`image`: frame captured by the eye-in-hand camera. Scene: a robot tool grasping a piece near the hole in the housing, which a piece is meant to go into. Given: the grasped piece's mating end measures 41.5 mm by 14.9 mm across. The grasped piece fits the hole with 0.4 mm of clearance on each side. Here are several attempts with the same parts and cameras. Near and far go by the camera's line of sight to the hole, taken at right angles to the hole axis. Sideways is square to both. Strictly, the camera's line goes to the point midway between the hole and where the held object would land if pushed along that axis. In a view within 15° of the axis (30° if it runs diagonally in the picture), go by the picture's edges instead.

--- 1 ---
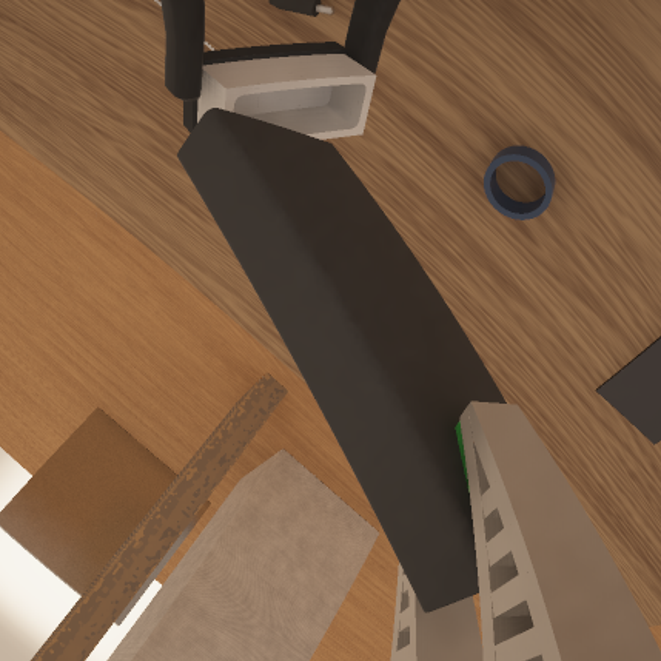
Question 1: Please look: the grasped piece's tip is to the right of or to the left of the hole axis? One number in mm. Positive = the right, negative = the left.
-14.1
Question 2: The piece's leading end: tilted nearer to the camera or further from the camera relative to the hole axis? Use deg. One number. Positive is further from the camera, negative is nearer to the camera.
-8.5
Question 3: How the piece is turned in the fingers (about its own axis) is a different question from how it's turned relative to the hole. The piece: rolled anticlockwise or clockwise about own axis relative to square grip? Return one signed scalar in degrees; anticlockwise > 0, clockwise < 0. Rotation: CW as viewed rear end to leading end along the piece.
-26.6
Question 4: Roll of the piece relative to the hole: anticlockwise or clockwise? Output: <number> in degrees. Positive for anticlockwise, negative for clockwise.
-26.6
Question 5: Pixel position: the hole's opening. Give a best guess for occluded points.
(301, 112)
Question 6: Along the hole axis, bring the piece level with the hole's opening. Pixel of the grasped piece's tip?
(220, 110)
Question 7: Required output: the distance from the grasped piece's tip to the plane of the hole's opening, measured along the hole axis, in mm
21.9 mm

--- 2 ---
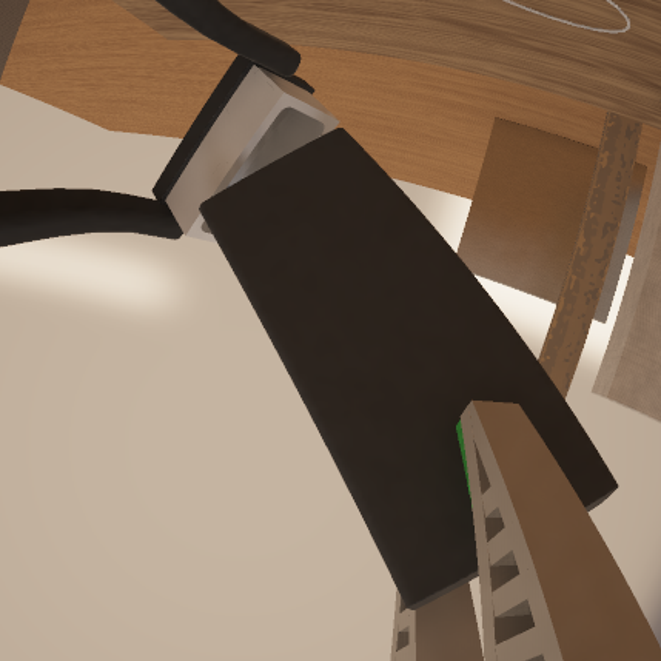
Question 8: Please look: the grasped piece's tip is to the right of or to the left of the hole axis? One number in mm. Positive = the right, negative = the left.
2.8
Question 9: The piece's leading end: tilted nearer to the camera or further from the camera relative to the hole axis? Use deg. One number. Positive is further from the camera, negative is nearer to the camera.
2.1
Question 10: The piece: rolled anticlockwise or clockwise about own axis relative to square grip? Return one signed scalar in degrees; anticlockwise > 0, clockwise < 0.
27.4
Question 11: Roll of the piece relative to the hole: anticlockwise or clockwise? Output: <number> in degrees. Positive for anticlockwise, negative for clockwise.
-32.6
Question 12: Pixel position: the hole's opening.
(261, 177)
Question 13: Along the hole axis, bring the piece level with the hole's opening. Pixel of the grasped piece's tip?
(265, 165)
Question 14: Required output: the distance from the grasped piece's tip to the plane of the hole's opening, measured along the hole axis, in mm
8.4 mm

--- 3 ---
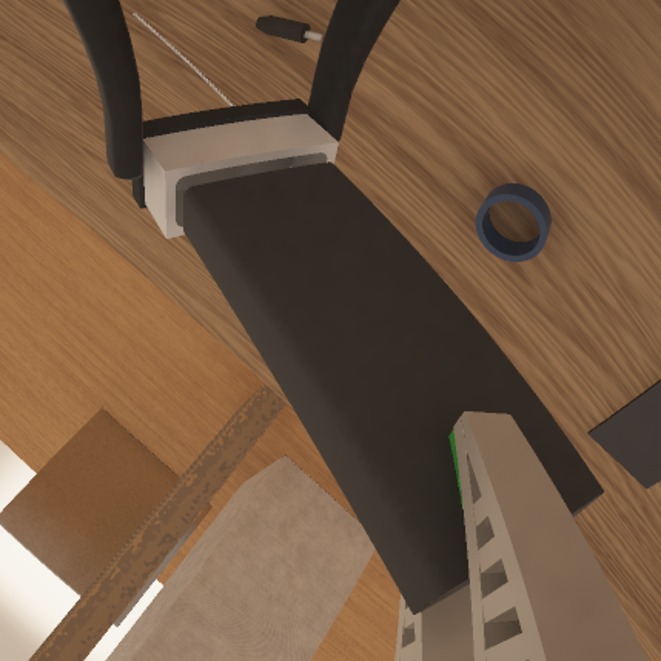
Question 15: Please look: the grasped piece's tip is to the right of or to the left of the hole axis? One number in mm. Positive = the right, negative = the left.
0.0
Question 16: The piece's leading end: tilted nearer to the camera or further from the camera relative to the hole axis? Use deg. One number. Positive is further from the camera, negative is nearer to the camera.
0.0
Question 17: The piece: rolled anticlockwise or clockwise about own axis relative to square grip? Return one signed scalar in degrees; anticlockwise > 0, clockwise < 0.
0.0
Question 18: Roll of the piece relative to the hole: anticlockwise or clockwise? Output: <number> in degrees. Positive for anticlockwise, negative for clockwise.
0.0
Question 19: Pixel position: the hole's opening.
(253, 187)
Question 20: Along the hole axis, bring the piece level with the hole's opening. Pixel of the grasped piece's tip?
(253, 187)
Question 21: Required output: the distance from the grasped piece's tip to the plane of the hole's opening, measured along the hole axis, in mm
4.0 mm
